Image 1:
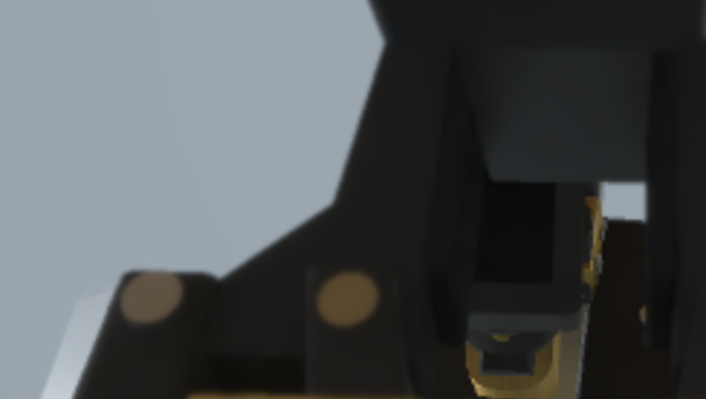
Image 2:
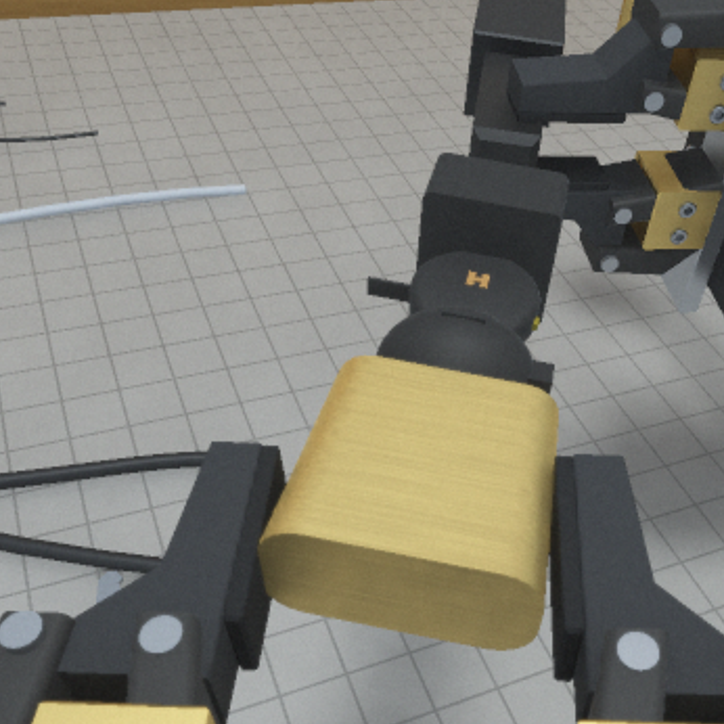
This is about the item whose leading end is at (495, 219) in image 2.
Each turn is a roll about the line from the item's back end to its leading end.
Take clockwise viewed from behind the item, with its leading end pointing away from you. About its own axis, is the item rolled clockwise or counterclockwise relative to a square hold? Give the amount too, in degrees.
clockwise, 5°

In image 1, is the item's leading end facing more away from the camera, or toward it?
toward

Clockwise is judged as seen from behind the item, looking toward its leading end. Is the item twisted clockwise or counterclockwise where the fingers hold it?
clockwise

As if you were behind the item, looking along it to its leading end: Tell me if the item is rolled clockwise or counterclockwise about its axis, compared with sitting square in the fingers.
clockwise

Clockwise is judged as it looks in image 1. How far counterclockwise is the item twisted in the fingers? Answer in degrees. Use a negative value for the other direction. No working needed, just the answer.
5
